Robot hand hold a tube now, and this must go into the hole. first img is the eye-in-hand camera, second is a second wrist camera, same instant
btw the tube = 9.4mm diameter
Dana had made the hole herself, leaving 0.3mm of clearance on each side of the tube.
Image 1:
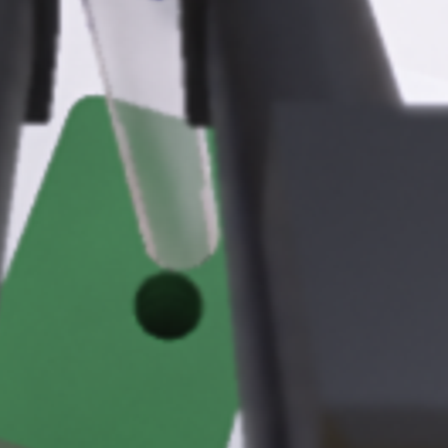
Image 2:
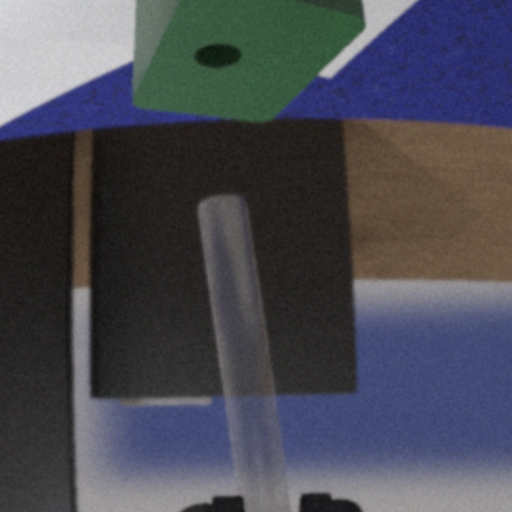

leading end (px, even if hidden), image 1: [181, 236]
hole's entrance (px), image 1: [168, 305]
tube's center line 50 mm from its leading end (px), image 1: [142, 42]
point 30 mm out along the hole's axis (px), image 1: [176, 226]
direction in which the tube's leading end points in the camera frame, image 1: [0.08, 0.55, 0.83]
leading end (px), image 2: [221, 202]
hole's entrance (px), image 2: [218, 56]
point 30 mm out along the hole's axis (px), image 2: [221, 180]
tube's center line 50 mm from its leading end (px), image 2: [258, 457]
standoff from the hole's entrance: 36.0 mm
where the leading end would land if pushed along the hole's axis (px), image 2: [217, 47]
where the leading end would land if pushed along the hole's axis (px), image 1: [170, 331]
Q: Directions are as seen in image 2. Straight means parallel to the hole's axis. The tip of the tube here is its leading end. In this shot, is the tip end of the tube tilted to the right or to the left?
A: It's tilted to the left.
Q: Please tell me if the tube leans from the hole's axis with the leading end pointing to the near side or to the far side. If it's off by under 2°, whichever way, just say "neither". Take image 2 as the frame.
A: neither
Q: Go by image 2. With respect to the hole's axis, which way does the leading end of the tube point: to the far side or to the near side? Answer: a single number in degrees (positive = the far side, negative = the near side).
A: 0
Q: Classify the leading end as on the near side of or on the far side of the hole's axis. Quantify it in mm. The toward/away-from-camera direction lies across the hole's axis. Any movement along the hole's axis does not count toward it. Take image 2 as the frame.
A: near side, 3.8 mm
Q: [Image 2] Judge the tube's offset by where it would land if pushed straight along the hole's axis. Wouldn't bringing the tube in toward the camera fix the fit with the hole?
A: No
